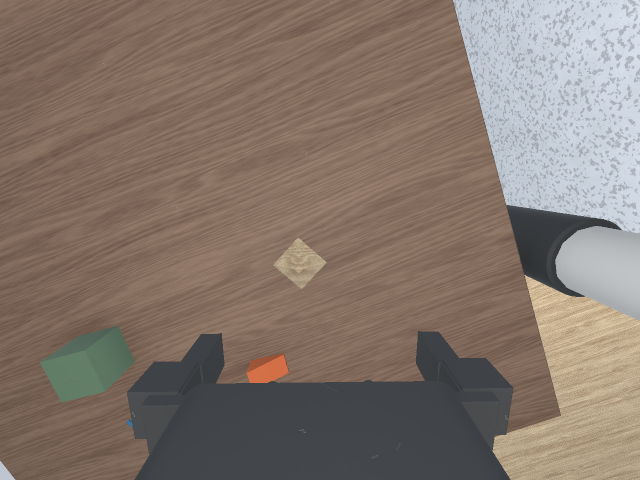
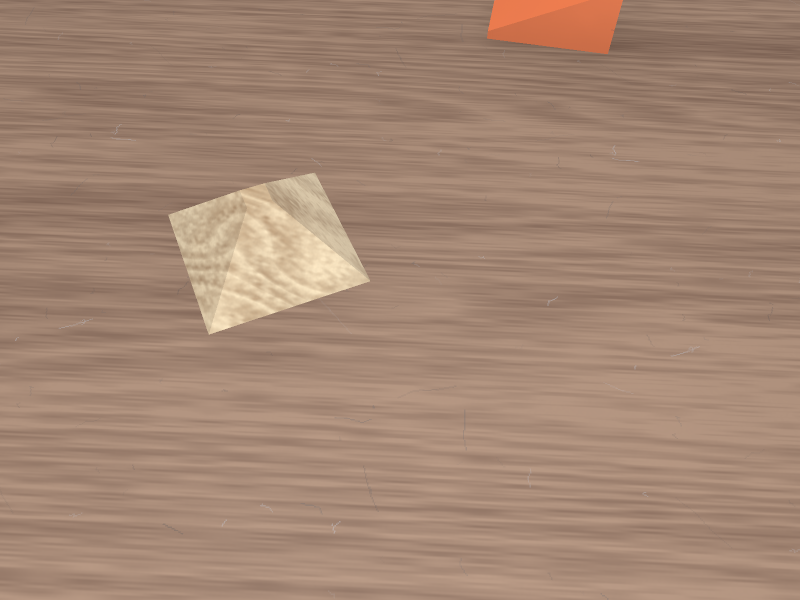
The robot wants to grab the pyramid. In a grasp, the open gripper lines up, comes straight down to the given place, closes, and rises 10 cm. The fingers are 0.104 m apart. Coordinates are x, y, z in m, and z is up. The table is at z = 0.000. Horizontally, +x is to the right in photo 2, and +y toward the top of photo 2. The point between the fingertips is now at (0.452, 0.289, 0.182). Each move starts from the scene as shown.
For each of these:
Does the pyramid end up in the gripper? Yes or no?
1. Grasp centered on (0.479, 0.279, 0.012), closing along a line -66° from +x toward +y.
No
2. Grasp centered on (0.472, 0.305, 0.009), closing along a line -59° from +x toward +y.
No
